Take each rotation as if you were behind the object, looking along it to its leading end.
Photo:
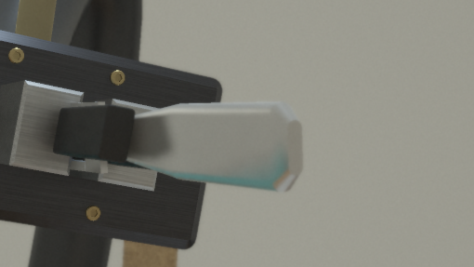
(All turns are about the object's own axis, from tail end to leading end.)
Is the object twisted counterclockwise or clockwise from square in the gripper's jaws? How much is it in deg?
13.4° clockwise

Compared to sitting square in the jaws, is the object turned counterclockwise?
no
